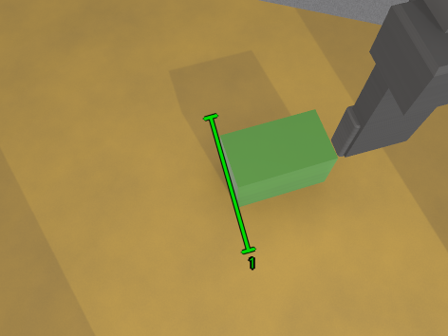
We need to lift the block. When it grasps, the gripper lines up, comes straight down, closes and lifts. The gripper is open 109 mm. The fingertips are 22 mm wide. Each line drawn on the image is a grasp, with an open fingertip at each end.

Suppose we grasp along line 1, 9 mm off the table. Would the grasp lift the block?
Yes.
